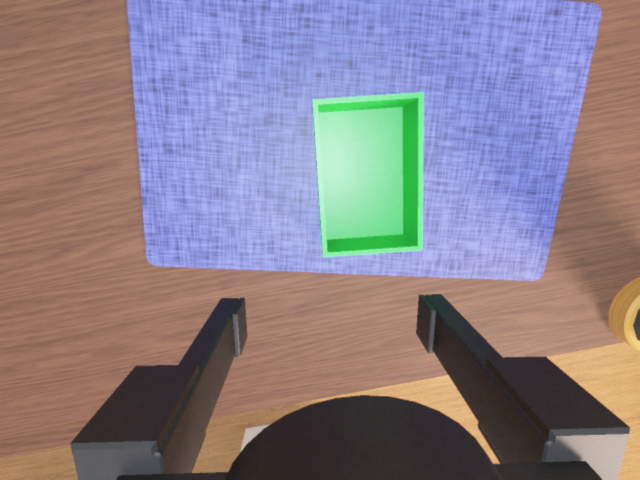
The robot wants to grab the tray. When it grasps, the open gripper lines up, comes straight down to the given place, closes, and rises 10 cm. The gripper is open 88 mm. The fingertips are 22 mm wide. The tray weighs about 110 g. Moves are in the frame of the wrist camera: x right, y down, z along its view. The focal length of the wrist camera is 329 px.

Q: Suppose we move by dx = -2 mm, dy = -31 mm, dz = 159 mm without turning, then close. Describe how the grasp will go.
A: A finger hits the tray on the way in.
